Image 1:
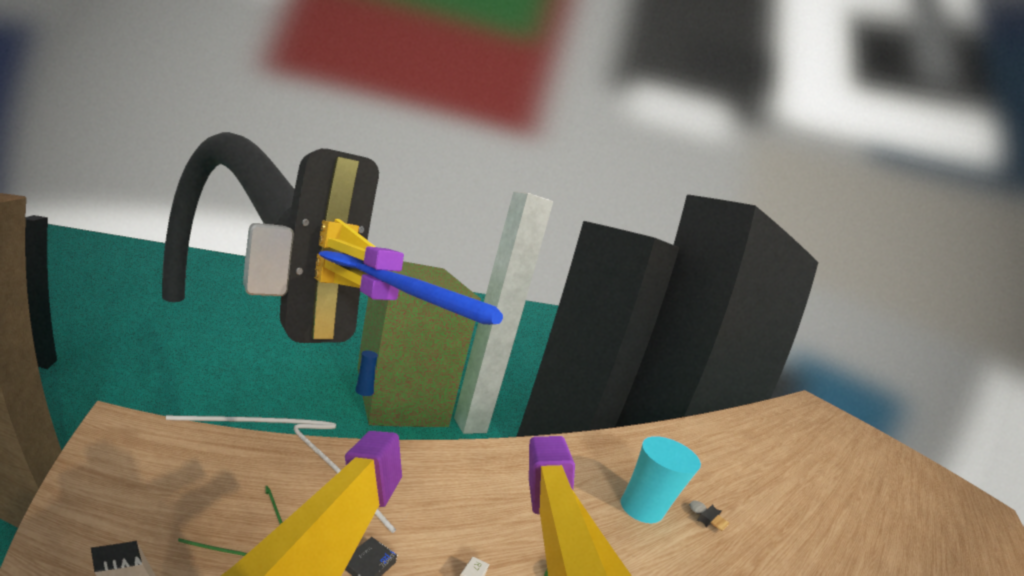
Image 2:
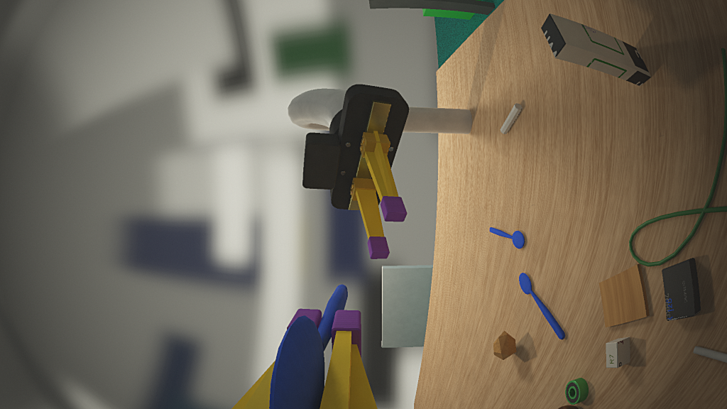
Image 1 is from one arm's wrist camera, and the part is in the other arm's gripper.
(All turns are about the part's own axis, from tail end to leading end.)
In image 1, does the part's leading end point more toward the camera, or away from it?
Toward
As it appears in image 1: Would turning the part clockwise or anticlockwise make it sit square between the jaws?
Anticlockwise
